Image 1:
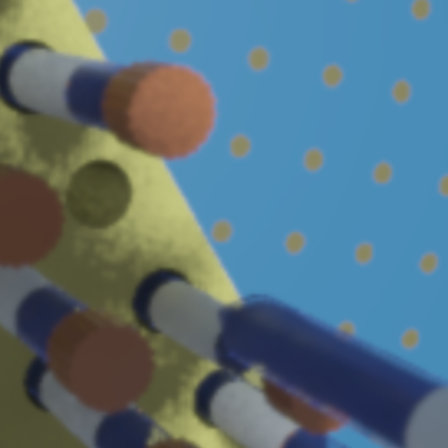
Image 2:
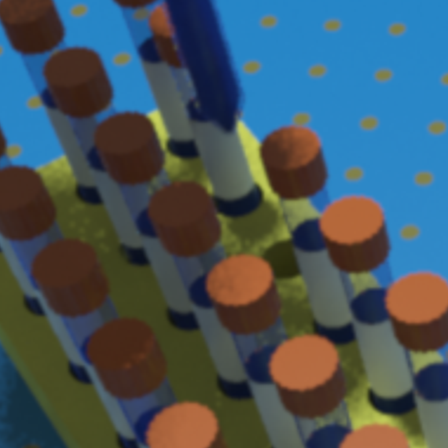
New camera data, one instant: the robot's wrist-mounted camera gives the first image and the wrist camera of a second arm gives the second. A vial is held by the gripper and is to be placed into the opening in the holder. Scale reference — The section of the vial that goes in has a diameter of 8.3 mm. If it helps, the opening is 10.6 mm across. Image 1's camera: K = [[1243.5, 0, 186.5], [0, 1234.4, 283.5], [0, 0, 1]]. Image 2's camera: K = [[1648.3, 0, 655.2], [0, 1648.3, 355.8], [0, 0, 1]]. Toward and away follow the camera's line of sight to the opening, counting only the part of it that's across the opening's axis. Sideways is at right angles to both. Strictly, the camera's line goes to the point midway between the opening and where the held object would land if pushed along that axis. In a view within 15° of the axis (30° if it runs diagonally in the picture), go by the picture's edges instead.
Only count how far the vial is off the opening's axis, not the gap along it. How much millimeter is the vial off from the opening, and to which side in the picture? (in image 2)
2.8 mm to the left

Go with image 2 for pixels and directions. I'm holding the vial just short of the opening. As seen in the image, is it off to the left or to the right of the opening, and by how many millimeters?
To the left, 2.8 mm

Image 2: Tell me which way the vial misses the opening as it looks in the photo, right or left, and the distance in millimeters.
Left, 2.8 millimeters

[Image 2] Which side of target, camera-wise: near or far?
Near.

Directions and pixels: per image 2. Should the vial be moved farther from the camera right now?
Yes

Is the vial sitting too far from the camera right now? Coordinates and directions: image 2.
No
